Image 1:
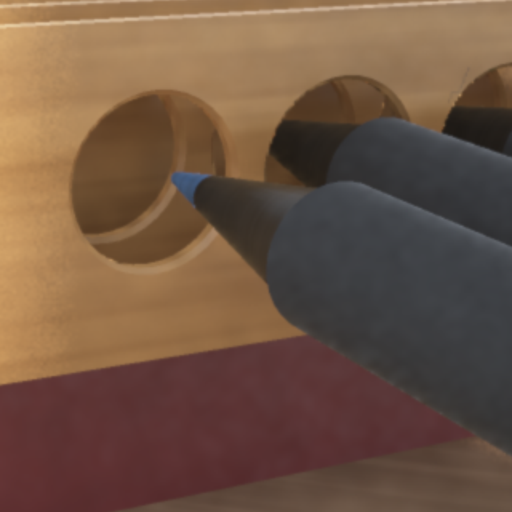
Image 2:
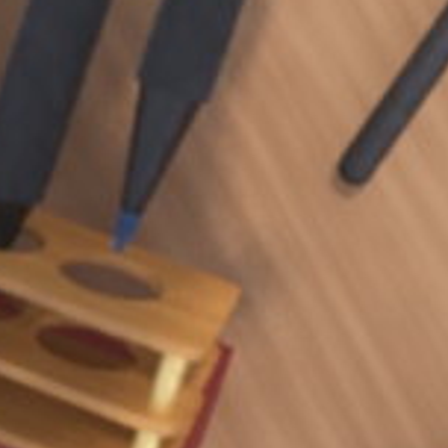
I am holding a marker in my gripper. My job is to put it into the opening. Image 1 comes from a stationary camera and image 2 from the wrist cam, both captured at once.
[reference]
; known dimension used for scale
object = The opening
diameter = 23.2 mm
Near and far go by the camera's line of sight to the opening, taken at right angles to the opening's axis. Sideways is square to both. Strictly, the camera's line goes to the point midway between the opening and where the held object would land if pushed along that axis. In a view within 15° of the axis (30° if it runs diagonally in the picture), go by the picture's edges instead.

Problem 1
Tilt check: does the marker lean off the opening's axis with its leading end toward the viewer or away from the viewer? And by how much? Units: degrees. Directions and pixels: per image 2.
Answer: 0°
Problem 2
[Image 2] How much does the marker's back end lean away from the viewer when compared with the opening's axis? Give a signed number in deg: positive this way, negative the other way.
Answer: 0
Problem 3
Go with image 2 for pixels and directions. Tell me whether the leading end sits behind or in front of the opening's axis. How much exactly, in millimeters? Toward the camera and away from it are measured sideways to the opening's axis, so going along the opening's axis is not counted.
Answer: 2.1 mm in front
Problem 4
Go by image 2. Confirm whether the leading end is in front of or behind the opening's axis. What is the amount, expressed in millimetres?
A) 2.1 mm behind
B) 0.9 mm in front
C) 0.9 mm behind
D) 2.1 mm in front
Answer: D
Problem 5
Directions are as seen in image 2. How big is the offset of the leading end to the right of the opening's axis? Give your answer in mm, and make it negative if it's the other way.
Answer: -0.4
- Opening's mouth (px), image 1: (155, 183)
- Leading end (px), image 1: (176, 178)
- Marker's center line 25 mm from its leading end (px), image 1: (279, 230)
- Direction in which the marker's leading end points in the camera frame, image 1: [-0.46, -0.28, 0.84]
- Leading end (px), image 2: (117, 251)
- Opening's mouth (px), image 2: (111, 275)
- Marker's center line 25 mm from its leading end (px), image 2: (155, 140)
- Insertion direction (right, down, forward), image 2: [-0.32, 0.95, 0.00]
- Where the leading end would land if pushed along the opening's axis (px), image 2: (108, 277)
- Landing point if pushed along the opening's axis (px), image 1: (155, 167)
